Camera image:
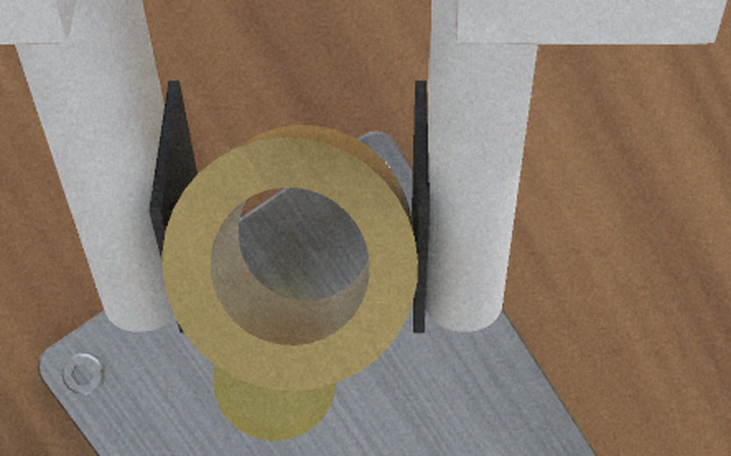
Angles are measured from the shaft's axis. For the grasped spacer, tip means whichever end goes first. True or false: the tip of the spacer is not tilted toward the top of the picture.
False
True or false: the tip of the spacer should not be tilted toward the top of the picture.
True
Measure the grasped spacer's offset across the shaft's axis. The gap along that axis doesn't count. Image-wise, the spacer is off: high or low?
High
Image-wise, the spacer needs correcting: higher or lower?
Lower
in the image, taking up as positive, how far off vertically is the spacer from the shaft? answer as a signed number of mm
+17.0 mm
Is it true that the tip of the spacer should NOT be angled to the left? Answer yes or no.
no
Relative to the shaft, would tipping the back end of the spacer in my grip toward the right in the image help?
Yes
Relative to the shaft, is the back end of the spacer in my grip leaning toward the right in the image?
No
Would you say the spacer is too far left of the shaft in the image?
No
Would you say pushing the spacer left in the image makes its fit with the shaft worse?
No
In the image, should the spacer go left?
Yes
